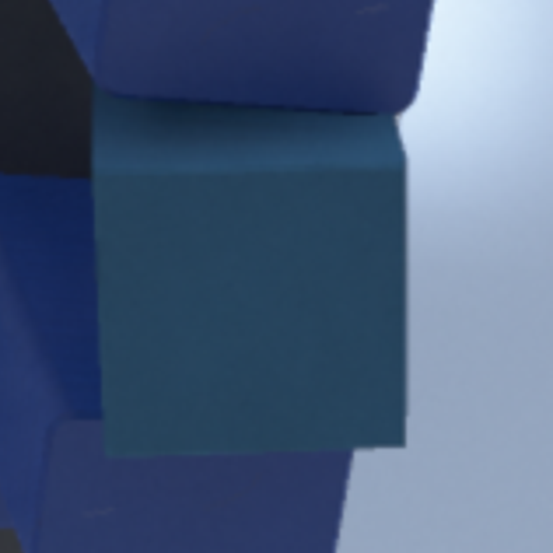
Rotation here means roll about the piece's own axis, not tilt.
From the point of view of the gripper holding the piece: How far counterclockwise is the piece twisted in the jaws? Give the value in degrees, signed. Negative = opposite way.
-9

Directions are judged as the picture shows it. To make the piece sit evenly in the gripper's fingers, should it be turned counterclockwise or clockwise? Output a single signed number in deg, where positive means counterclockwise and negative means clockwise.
-9

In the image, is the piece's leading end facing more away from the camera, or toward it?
Toward
